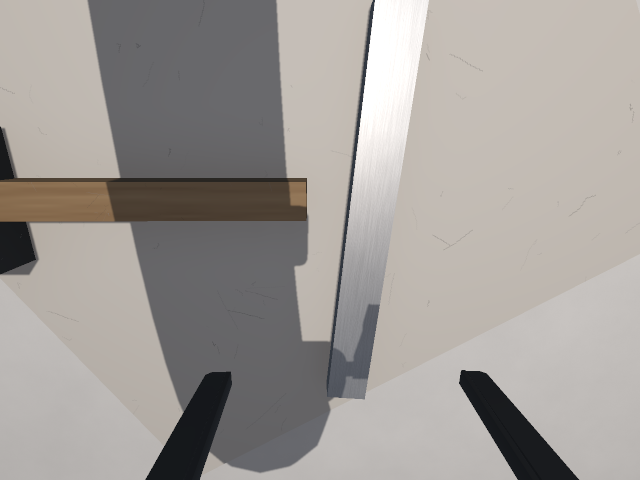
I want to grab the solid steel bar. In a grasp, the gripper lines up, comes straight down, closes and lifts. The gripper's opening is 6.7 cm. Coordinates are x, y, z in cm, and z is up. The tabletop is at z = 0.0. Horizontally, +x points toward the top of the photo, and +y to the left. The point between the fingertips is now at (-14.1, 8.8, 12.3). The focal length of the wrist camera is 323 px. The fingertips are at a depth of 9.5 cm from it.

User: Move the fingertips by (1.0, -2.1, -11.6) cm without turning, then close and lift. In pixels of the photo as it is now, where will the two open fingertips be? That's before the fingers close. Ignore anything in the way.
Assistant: (308, 235) and (414, 236)

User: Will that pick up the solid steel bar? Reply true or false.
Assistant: true

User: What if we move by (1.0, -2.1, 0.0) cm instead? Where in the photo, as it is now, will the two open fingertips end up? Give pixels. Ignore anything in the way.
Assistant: (301, 346) and (534, 346)

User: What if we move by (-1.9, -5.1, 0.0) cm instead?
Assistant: (400, 427) and (611, 425)
